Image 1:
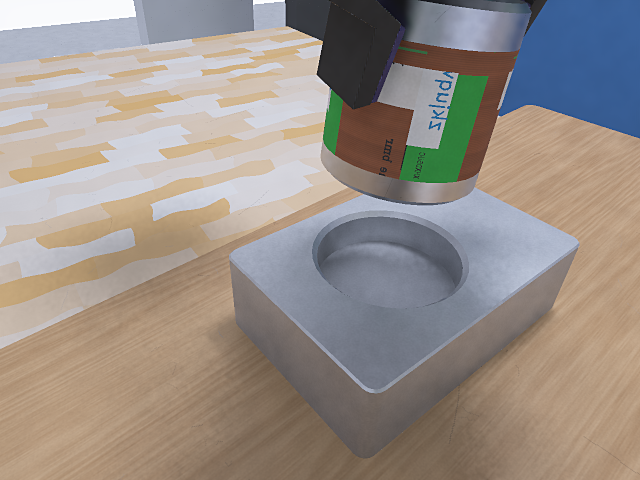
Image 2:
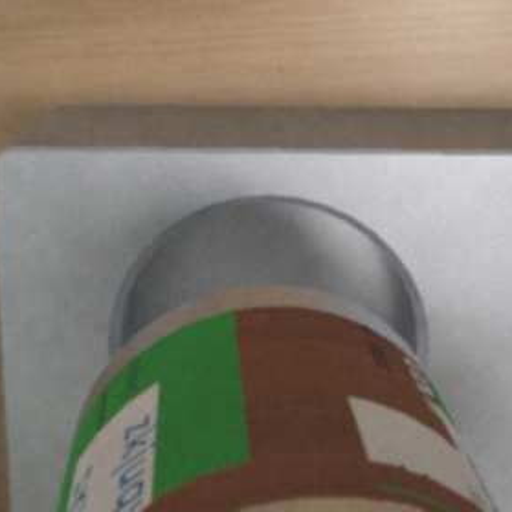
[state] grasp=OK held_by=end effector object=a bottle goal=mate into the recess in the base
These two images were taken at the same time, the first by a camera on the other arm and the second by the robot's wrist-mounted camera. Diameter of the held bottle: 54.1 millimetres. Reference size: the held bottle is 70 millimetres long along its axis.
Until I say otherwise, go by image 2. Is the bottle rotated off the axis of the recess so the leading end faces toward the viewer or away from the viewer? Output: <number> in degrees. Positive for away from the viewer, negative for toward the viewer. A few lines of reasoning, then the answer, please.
If it were straight, the bottle would be seen about 35° from end-on
It's seen about 35° from end-on
Its rear end leans 35 - 35 = 0°
Answer: 0
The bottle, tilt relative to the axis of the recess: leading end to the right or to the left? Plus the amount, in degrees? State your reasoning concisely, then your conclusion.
Leading end at (260, 450)
10 mm back along its center line: (266, 496)
If it were straight, that would be at (257, 496)
The difference has a component of 9.6 px to the right
At about 7.37 px/mm, that's 9.6 / 7.37 = 1.3 mm
Its rear end leans asin(1.3 / 10) = 7° that way, so its leading end points to the left
Answer: 7° left
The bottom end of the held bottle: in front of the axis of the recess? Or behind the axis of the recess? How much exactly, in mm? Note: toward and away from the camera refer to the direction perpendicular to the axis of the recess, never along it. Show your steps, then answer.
Image 2: leading end at (260, 450), recess at (268, 348)
Image 1: leading end at (395, 171), recess at (389, 253)
Let g be the gap along the axis, d the offset away from image 2's camera, and s the offset to the right in image 2
s ≈ -0.1 mm
In image 2 it looks 14.5 mm out along the axis: 0.48 g + 0.88 d = 14.5
In image 1 it looks 28.7 mm out along the axis: 0.79 g - 0.42 d + 0.45 s = 28.7
Solving: g = 35.0 mm, d = -2.6 mm
Answer: 2.6 mm in front
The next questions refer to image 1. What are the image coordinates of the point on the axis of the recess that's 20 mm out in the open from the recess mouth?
(395, 210)
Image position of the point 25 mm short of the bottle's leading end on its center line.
(412, 100)
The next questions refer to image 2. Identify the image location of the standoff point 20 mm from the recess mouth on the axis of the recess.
(264, 408)
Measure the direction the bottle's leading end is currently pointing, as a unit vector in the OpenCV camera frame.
[-0.13, -0.18, 0.98]
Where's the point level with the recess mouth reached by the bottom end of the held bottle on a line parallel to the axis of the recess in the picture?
(269, 335)
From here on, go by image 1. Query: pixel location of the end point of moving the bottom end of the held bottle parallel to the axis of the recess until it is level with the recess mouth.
(385, 249)
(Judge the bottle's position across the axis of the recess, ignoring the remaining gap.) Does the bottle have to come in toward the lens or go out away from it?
in
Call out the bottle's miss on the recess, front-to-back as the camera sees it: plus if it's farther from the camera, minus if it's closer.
+1.8 mm
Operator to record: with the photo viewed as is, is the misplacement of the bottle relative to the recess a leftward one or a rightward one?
Leftward
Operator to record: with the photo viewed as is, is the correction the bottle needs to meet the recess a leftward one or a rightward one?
Rightward
